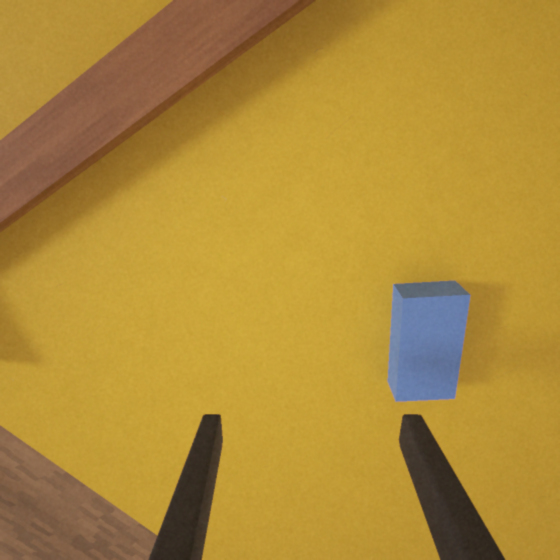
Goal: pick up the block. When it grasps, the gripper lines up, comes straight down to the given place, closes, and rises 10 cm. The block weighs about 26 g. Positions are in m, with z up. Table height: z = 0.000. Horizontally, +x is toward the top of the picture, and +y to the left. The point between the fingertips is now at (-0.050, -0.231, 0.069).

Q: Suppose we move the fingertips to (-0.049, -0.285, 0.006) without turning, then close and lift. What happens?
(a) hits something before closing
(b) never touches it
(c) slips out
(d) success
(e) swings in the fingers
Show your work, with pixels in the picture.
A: Open fingertips: (346, 331) and (470, 331)
Their height above the table: 0.006 m
Way in: clear.
The fingers overlap it by 0.011 m from their tips.
Width at the pads: 0.030 m
Once gripped, the pads press on it head-on.
Weight: about 26 g
Center of mass: (424, 342), 0.005 m horizontally from the middle of where it's gripped
The pads can hold that.
Answer: d

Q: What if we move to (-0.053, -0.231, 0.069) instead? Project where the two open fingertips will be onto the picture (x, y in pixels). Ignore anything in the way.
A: (222, 433) and (399, 434)

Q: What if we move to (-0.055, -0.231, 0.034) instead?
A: (234, 376) and (375, 376)

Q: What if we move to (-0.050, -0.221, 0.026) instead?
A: (213, 356) and (350, 356)

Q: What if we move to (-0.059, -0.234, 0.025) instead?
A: (243, 371) and (376, 371)

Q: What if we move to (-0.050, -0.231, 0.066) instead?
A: (223, 421) and (398, 421)

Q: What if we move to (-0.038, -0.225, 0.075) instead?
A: (197, 412) and (390, 412)

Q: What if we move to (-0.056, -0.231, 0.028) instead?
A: (235, 370) and (372, 370)

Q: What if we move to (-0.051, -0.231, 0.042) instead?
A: (231, 379) and (380, 379)
